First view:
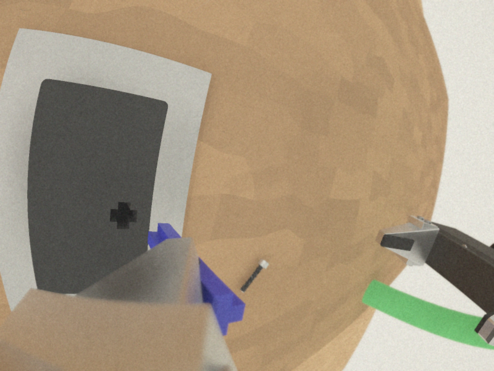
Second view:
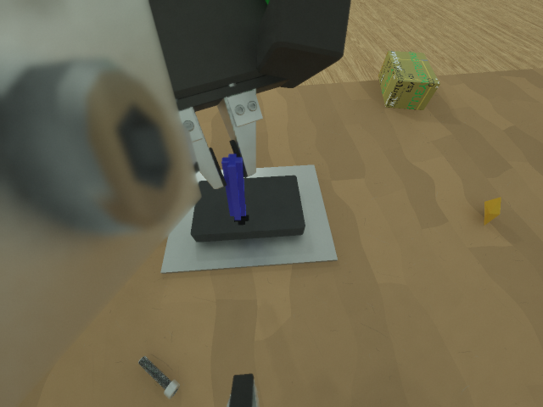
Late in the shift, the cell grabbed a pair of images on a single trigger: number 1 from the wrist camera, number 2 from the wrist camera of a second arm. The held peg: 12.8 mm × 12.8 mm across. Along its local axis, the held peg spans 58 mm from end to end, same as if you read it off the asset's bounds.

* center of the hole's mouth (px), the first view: (123, 215)
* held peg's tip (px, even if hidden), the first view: (162, 236)
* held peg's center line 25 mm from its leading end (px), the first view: (178, 261)
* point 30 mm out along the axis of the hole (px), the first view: (135, 240)
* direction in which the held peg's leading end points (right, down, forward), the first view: [-0.53, -0.14, 0.83]
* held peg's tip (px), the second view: (238, 214)
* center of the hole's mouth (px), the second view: (241, 218)
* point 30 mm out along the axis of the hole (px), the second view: (237, 201)
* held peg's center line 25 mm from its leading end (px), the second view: (235, 194)
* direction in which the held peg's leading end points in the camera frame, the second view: [-0.05, 0.64, 0.77]
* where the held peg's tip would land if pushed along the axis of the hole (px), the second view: (242, 229)
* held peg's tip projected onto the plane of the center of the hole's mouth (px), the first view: (145, 215)
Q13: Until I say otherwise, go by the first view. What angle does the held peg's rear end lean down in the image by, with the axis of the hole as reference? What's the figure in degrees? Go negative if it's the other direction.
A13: -5
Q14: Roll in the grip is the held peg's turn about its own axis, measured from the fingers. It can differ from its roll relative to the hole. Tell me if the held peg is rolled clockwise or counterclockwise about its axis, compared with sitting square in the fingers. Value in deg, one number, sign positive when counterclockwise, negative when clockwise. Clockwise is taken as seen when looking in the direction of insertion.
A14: -24
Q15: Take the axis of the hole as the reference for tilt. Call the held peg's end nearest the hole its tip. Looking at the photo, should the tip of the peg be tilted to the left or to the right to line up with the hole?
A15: To the left.
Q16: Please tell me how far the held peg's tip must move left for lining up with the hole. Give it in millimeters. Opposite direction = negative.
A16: 11.9
